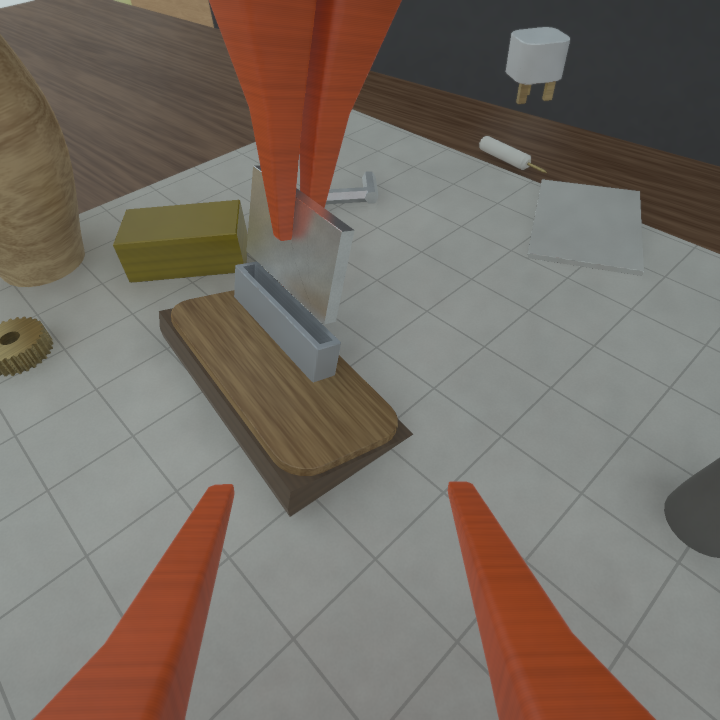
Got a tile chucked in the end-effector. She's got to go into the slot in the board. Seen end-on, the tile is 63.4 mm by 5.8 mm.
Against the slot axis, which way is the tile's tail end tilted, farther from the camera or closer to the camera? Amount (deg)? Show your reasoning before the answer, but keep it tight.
Leading end at [287, 284]
30 mm back along its center line: [296, 218]
If it were straight, that would be at [295, 218]
The difference has a component of 0.5 px farther from the camera
At about 1.04 px/mm, that's 0.5 / 1.04 = 0.5 mm
Its tail end leans asin(0.5 / 30) = 1° that way, so its leading end points closer to the camera
So: 1° farther
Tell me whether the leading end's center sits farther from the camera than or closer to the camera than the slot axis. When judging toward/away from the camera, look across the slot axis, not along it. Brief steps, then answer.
Leading end at [287, 284], slot at [284, 300]
Gap along the axis ≈ 4.9 mm
Pushed straight in, it lands at [286, 293]
Its miss has a component of 7.1 px farther from the camera
Scale that way ≈ 1.23 px/mm
Offset = 7.1 / 1.23 = 5.8 mm
So: farther
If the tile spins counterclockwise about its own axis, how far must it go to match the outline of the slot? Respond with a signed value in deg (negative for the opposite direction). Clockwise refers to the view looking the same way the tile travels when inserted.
0
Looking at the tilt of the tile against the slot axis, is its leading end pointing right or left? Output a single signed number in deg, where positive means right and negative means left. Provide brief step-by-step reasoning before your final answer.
Leading end at [287, 284]
30 mm back along its center line: [296, 218]
If it were straight, that would be at [295, 218]
The difference has a component of 1.7 px right
At about 2.56 px/mm, that's 1.7 / 2.56 = 0.7 mm
Its tail end leans asin(0.7 / 30) = 1° that way, so its leading end points left
So: -1
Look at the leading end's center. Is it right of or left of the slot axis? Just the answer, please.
right
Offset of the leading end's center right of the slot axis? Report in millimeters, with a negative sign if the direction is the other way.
0.7
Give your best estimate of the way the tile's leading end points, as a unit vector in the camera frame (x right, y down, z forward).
[-0.20, 0.79, 0.58]
